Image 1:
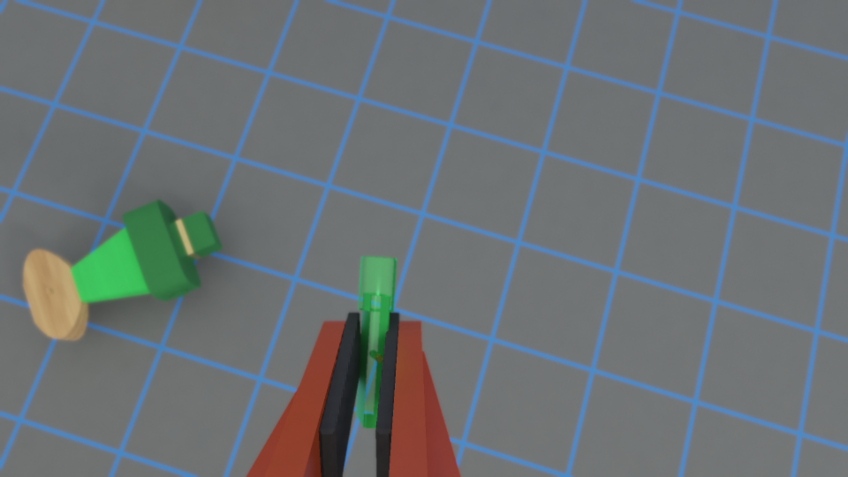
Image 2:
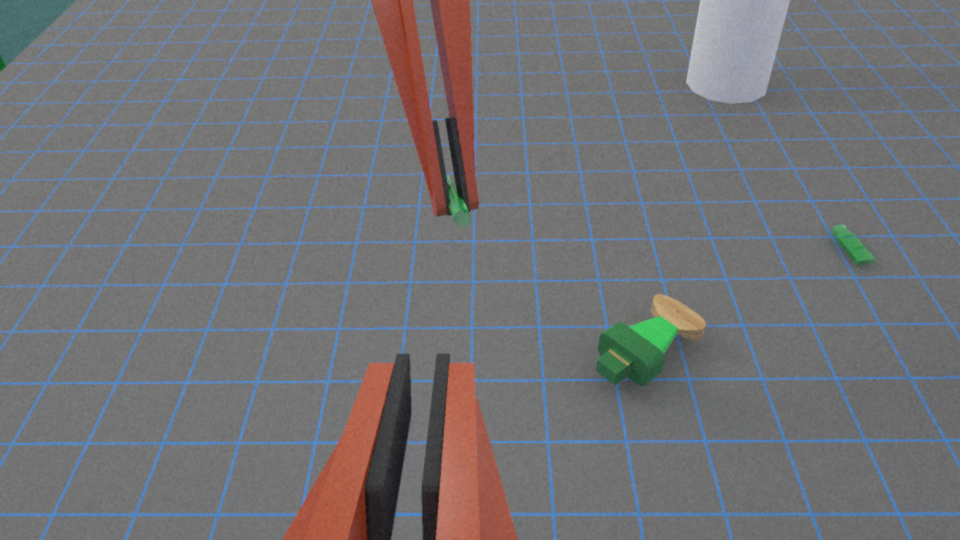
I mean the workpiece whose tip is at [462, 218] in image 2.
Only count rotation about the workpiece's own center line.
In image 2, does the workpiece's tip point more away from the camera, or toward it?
toward

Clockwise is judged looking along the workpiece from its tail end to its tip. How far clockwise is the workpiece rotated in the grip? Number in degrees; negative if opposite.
14

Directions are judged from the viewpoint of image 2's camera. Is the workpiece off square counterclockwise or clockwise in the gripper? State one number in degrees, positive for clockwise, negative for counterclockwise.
-14

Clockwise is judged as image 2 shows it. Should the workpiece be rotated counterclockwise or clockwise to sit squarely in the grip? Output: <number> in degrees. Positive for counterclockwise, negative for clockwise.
-14

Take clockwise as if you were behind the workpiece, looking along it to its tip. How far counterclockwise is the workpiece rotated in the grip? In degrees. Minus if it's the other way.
-14
